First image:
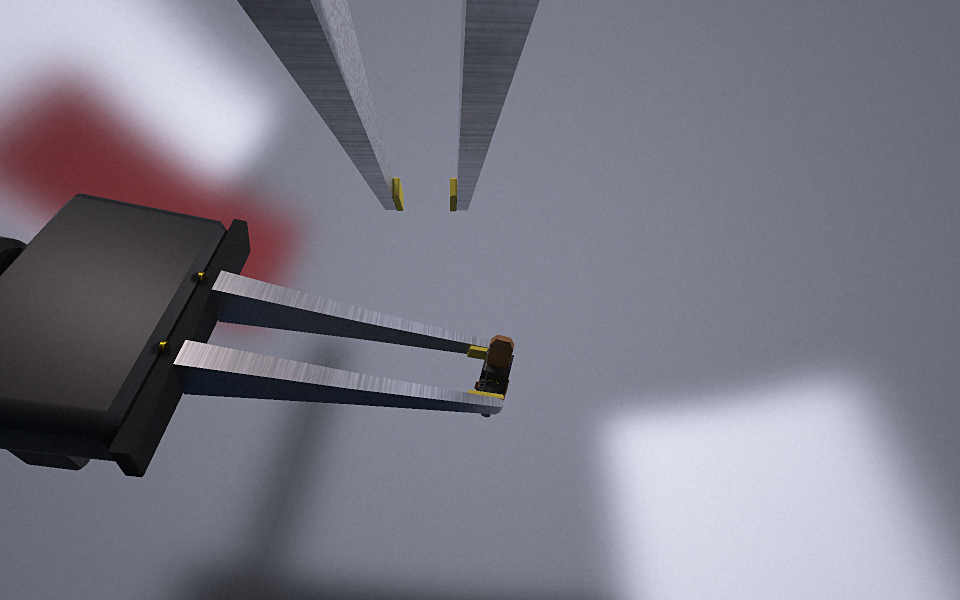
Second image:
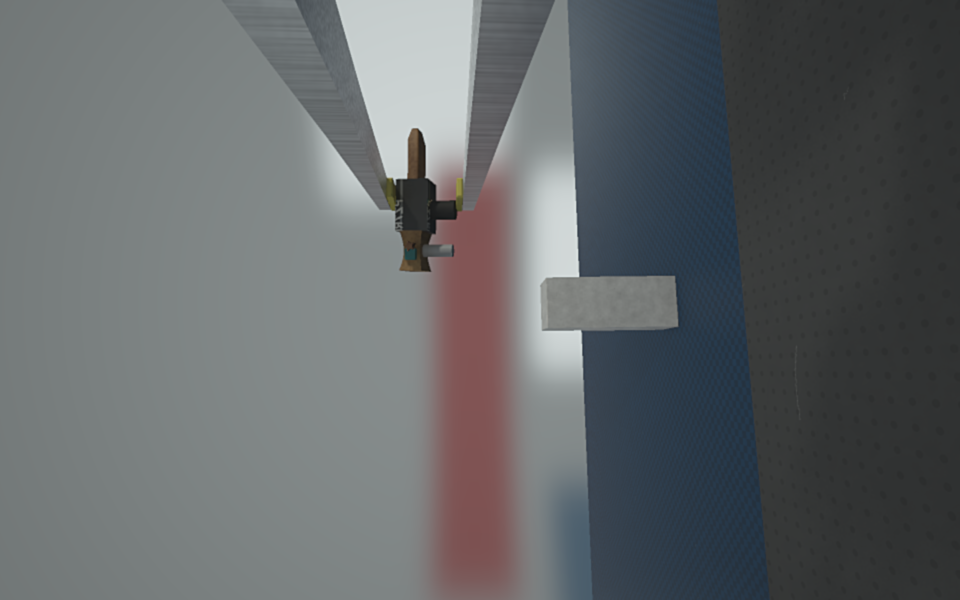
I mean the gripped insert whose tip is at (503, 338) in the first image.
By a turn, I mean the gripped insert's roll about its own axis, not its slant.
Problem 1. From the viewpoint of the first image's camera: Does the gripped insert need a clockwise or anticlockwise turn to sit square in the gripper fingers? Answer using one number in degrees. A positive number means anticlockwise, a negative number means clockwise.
12.6
